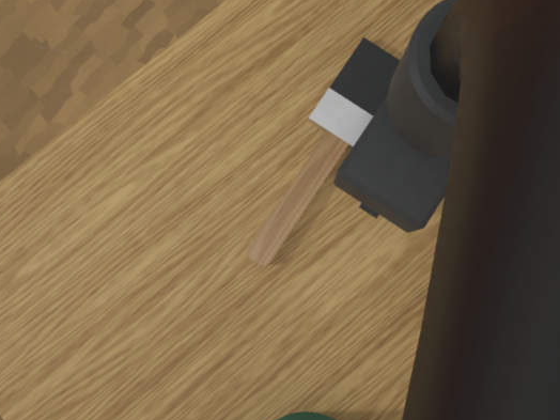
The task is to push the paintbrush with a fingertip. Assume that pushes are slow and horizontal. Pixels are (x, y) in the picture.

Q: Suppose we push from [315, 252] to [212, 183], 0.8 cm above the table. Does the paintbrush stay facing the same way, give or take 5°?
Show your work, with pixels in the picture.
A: In the picture, it goes mostly left.
The center of mass is at [339, 136].
The push's line passes below the center of mass.
Pushing left, below the center of mass, turns it clockwise.
Answer: No.
